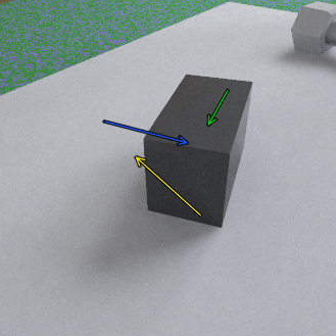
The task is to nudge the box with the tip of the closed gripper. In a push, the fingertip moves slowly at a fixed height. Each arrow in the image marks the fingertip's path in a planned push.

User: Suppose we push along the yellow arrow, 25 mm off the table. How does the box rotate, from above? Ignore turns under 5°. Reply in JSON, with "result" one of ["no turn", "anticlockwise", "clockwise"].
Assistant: {"result": "clockwise"}
